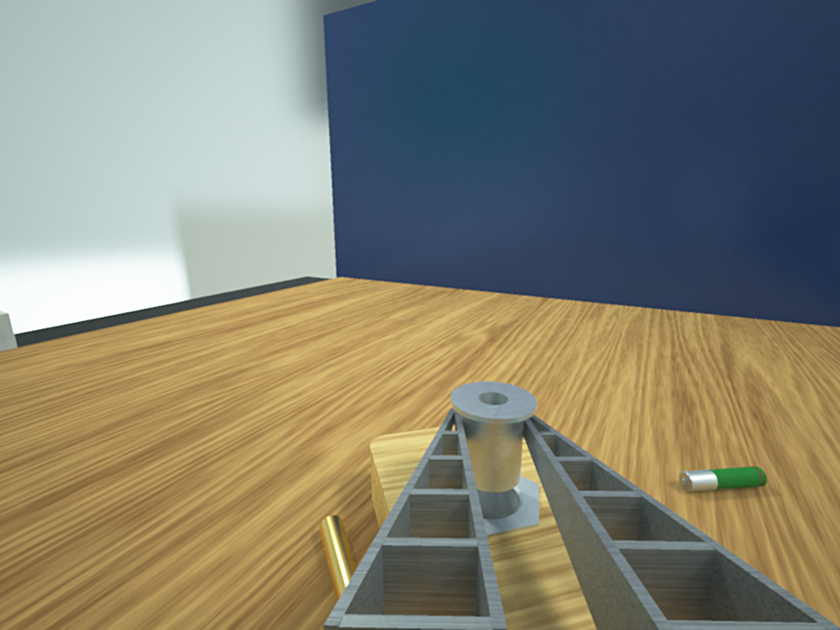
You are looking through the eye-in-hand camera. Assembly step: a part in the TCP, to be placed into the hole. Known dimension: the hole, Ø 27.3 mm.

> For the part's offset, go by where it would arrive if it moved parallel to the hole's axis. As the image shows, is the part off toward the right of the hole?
Yes

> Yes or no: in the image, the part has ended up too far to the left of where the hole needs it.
No
